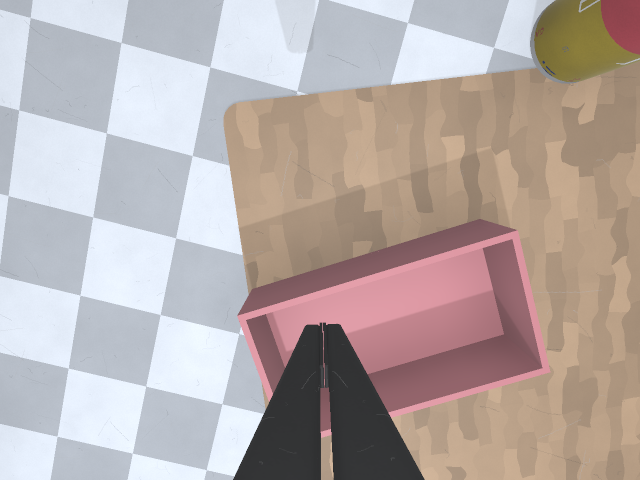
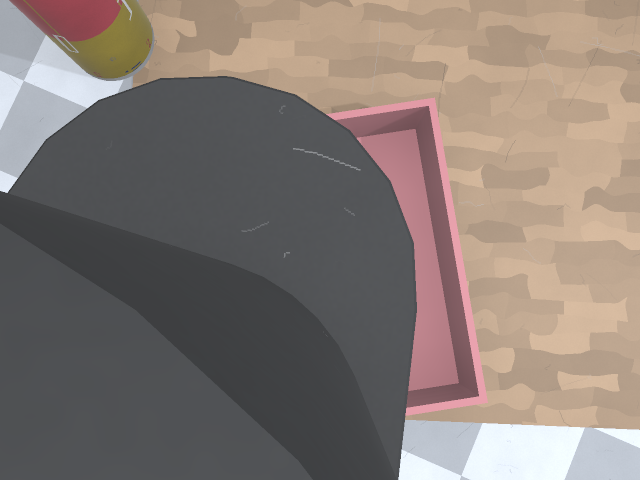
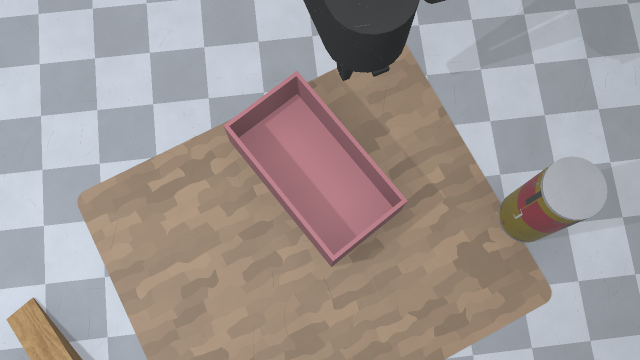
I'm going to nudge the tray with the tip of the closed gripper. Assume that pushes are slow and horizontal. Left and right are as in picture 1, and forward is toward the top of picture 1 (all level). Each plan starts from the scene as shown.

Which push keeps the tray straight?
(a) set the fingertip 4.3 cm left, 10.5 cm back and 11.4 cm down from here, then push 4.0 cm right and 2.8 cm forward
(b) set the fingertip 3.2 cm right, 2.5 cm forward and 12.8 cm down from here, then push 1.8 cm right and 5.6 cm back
(a)

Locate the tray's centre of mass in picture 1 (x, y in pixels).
(386, 323)

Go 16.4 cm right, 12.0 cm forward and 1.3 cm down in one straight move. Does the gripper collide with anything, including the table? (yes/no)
yes
